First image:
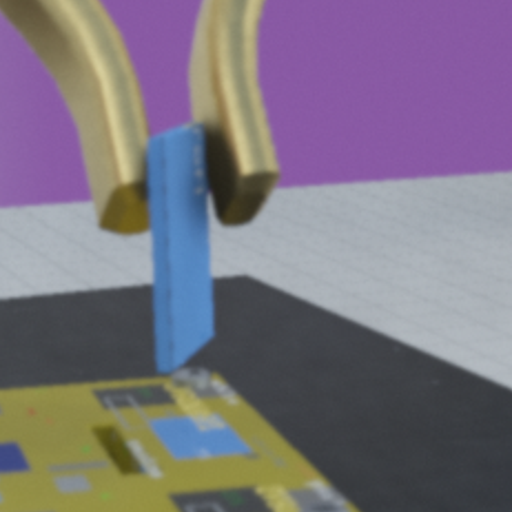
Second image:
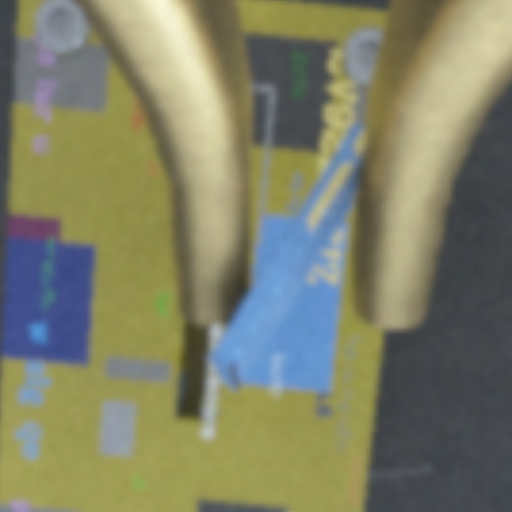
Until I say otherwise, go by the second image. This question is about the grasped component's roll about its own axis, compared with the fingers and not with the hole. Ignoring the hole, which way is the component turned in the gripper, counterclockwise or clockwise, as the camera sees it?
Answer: It's turned clockwise in the gripper.

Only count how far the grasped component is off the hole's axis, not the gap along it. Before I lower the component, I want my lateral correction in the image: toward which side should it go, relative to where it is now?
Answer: The left.

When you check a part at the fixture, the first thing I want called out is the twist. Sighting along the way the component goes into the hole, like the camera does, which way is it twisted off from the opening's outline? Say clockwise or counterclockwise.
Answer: clockwise

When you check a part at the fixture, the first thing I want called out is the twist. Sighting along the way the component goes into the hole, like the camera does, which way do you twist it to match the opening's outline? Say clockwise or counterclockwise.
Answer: counterclockwise

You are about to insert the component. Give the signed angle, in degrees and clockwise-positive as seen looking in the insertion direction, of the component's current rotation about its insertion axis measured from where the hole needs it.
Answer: +27.4°

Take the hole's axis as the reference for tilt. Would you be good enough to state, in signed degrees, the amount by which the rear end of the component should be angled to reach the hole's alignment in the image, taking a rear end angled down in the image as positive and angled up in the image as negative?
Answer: +1.5°

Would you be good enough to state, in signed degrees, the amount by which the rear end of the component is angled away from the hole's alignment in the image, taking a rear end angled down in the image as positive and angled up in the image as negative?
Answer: -1.5°

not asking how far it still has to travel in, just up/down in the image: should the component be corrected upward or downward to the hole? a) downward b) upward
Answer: a

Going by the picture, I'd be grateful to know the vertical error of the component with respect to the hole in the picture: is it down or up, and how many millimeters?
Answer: Up, 0.8 mm

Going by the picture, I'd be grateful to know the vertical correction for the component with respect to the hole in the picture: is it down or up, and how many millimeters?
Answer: Down, 0.8 mm
